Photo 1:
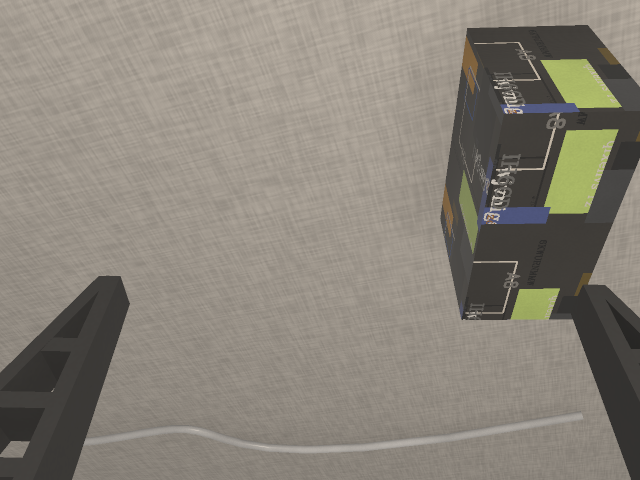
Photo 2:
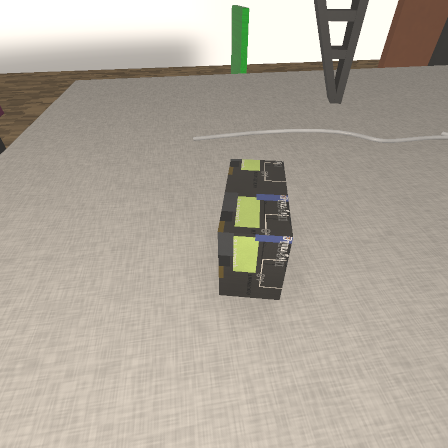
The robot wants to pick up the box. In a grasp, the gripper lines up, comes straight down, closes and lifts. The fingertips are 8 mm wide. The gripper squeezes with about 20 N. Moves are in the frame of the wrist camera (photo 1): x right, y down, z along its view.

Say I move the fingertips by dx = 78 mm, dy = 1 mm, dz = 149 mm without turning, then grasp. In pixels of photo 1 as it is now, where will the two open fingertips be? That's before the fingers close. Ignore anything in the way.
(405, 262) and (599, 266)

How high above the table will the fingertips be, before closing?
39 mm

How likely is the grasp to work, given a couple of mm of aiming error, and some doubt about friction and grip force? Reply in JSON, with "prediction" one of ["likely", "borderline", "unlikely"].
{"prediction": "likely"}

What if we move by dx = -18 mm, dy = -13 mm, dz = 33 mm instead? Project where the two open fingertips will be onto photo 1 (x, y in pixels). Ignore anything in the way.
(100, 227) and (447, 233)

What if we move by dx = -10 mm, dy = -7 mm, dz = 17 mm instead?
(108, 254) and (499, 261)

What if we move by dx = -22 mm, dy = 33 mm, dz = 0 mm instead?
(12, 457) and (462, 467)

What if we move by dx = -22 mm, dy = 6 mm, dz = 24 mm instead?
(70, 307) and (440, 314)

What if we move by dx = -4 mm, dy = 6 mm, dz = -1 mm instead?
(103, 323) and (558, 331)
